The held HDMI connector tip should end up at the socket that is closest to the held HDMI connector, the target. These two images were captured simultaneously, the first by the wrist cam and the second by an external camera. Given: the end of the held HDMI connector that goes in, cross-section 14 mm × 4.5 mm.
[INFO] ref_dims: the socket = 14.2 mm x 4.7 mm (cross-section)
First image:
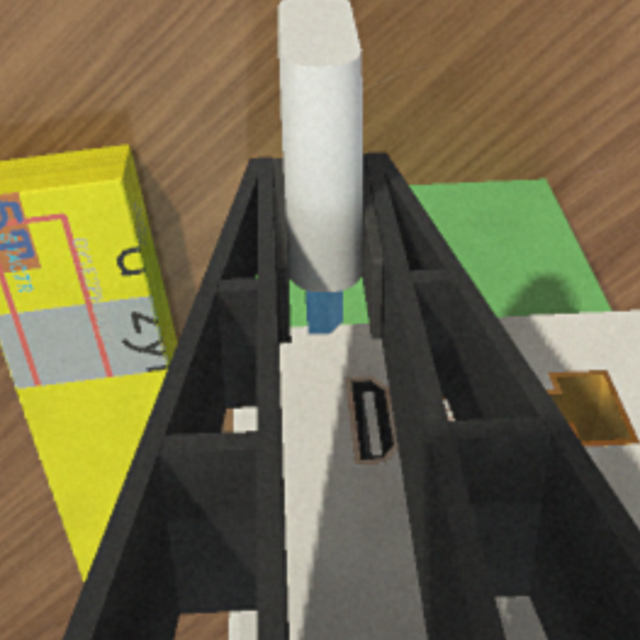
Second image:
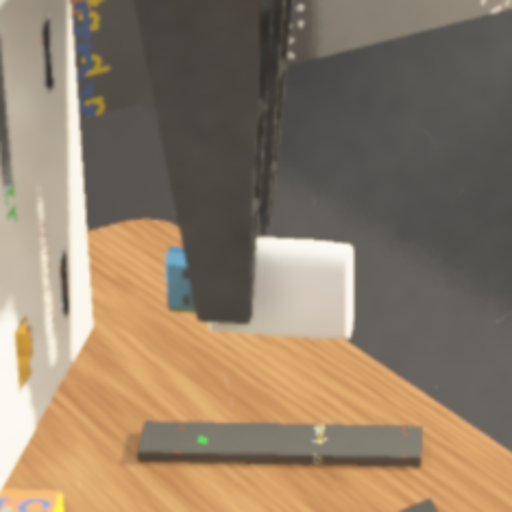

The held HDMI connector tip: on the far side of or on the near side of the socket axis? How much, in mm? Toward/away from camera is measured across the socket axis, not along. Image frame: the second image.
Far side, 6.1 mm
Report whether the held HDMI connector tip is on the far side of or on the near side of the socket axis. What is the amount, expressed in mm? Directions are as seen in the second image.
Far side, 6.1 mm
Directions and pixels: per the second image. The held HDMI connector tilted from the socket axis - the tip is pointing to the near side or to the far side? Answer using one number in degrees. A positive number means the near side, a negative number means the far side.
0
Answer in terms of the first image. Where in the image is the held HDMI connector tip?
(322, 298)
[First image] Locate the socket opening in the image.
(372, 418)
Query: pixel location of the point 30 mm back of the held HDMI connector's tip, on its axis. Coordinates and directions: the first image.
(319, 92)
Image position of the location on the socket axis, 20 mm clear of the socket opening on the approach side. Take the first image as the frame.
(373, 304)
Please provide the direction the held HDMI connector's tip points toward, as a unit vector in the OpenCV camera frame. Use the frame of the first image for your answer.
[0.03, 0.89, 0.45]
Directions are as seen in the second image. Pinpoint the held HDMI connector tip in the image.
(168, 280)
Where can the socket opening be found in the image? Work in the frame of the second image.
(64, 285)
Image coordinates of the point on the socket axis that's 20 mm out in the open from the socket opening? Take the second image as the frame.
(157, 291)
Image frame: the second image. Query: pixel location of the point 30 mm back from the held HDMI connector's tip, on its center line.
(309, 289)
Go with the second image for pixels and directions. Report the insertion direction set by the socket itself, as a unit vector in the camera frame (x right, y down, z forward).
[-0.97, -0.07, 0.24]
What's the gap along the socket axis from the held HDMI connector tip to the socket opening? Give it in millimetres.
20.8 mm
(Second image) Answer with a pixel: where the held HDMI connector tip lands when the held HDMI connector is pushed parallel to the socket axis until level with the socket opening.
(73, 274)
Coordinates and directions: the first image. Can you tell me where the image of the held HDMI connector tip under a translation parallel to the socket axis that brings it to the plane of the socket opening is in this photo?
(325, 416)
